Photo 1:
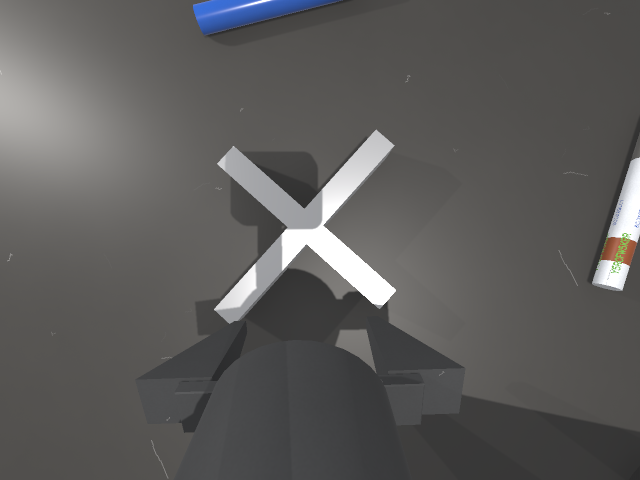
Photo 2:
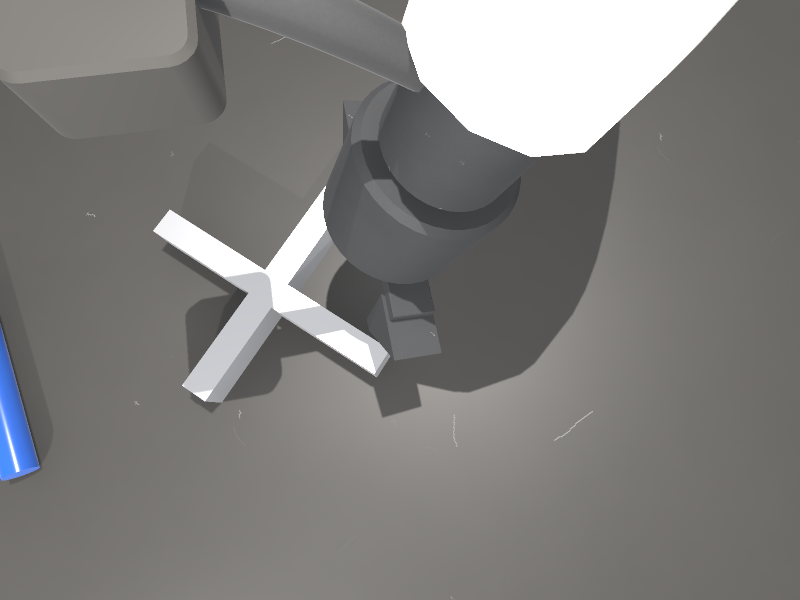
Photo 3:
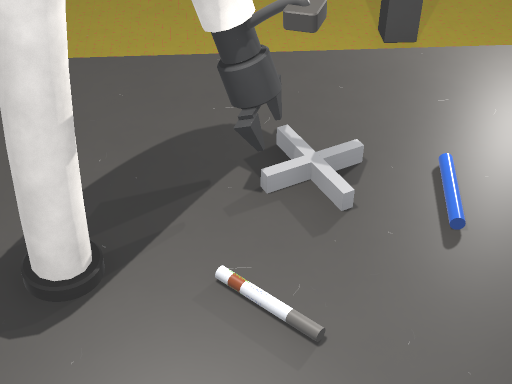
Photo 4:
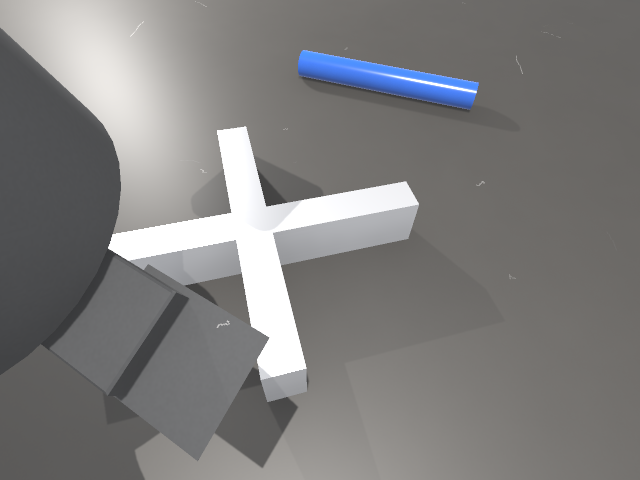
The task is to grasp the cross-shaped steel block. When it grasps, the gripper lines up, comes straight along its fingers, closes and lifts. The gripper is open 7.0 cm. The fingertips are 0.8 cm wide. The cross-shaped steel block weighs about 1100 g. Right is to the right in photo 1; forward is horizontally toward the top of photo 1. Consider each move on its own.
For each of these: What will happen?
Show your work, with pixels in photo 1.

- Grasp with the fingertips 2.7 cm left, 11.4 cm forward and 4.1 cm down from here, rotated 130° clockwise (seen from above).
Open fingertips: (244, 193) and (302, 121)
Their height above the table: 1.0 cm
Way in: clear.
The fingers overlap it by 2.0 cm from their tips.
Width at the pads: 2.2 cm
Once gripped, the pads press on it about 15° from head-on.
Weight: about 1100 g
Center of mass: (306, 228)
That's more twist than the pads can resist.
Answer: It swings in the fingers, since they grip too far from its center of mass.

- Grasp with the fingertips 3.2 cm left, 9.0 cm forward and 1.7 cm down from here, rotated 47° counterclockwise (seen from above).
Open fingertips: (223, 219) and (294, 141)
Their height above the table: 3.4 cm
Way in: clear.
Between the pads: nothing. They close 0.5 cm short of it.
Answer: The fingers miss it, and close on air.
